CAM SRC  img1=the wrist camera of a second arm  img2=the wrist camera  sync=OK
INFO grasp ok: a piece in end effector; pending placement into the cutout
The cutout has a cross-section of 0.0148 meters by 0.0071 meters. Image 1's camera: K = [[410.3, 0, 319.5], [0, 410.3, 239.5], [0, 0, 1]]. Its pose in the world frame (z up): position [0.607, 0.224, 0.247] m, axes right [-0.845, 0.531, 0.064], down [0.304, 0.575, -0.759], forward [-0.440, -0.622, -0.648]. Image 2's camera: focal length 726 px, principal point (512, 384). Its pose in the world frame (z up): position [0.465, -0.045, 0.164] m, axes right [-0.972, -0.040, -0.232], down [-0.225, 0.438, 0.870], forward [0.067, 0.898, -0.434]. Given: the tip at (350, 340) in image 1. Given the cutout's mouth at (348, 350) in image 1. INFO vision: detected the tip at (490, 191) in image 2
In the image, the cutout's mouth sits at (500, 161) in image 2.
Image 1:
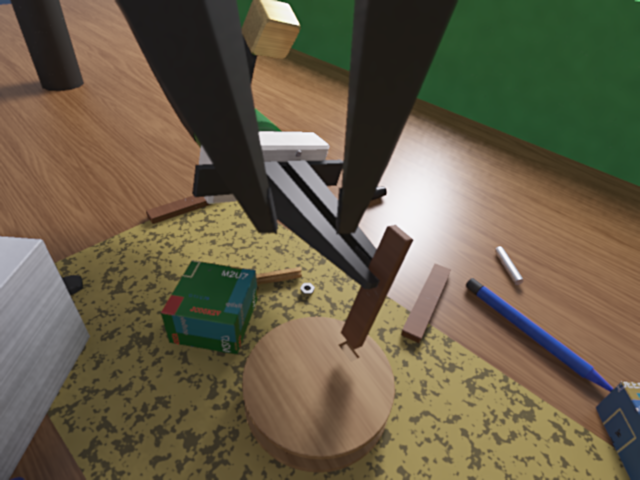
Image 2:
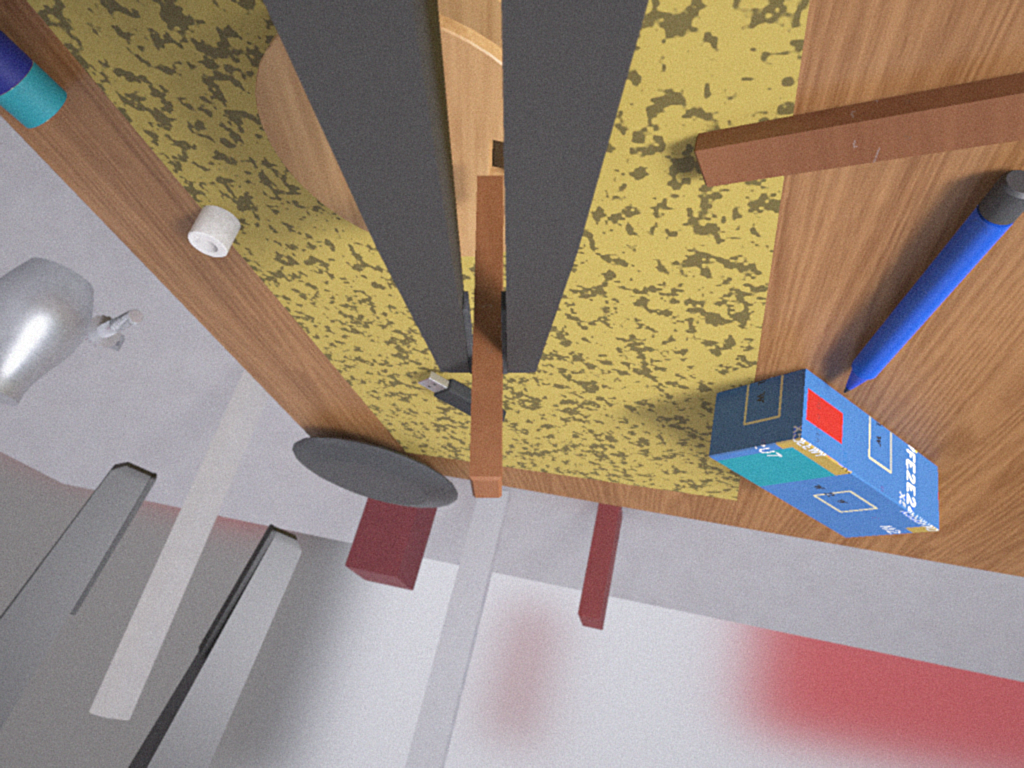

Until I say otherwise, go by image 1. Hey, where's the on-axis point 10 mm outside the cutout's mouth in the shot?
(350, 341)

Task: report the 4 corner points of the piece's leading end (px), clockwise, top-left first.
(341, 334), (347, 331), (360, 346), (354, 349)

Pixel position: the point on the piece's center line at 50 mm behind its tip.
(378, 280)

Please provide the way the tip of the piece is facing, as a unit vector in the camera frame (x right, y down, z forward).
[-0.27, 0.80, 0.54]

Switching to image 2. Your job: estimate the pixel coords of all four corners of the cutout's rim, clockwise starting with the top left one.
(489, 138), (514, 144), (512, 181), (488, 176)

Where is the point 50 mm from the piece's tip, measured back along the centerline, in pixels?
(488, 354)

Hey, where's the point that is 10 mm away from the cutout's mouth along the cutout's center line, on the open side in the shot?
(492, 187)

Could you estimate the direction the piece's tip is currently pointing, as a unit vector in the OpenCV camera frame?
[0.00, -0.91, 0.42]

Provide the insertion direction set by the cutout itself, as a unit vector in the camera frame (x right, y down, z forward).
[0.23, -0.87, 0.43]

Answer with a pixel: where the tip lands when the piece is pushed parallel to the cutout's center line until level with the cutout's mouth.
(500, 161)

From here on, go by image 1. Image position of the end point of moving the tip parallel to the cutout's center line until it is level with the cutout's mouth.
(348, 351)

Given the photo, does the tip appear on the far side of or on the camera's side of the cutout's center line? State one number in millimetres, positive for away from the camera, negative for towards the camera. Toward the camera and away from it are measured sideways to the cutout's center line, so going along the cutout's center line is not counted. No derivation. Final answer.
0.0

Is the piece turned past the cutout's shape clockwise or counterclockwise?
counterclockwise

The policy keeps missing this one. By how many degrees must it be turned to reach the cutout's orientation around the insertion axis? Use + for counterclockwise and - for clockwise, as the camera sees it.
-2°

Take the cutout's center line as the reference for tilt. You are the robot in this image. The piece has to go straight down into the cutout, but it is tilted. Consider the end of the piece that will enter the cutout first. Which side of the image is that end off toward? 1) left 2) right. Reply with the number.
1

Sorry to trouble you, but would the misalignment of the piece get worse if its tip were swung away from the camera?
No

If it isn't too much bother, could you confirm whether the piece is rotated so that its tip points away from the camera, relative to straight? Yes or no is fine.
No
